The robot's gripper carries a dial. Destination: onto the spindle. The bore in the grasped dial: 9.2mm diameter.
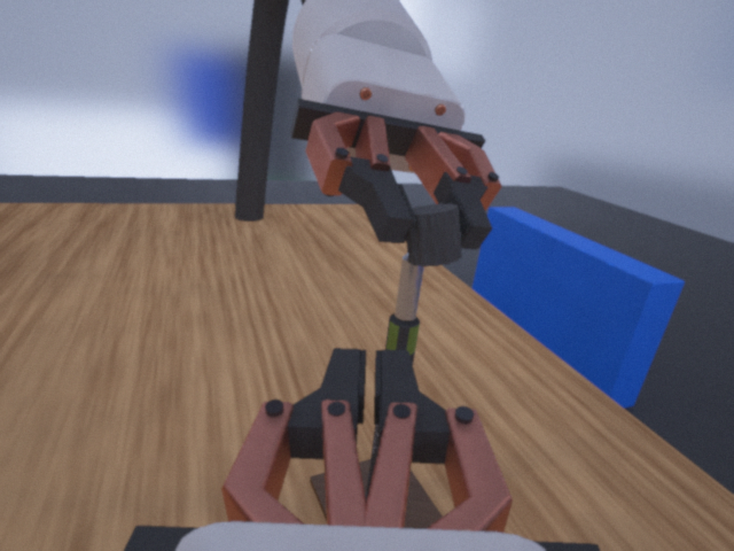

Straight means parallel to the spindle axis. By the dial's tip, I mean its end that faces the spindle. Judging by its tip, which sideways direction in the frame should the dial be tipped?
Left
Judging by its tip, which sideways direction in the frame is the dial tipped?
Right
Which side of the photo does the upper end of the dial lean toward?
The left.
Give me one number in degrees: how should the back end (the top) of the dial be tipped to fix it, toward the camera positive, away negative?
+4°
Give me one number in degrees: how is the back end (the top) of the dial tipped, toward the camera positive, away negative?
-4°
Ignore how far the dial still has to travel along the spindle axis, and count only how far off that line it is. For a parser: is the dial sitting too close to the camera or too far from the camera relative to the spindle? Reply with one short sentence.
It is too close to the camera.
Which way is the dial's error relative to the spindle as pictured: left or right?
Right
